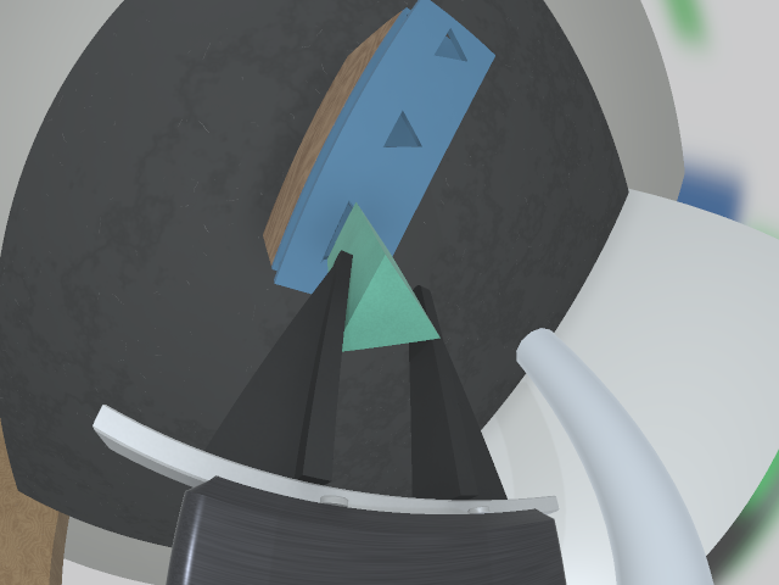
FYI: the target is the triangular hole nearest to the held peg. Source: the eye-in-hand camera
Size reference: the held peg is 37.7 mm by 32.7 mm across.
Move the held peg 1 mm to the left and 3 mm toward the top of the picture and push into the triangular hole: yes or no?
No. That move goes the wrong way. Swing the held peg's back end 12.4° to the right, pivoting on its tip. Move the held peg 1 mm to the left and 3 mm toward the bottom of the picture. Then guide it straight in.
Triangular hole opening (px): (351, 238)
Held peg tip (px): (358, 238)
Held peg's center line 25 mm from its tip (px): (363, 252)
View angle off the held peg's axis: 17.7°
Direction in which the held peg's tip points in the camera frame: [-0.20, -0.45, 0.87]
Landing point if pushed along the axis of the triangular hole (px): (352, 233)
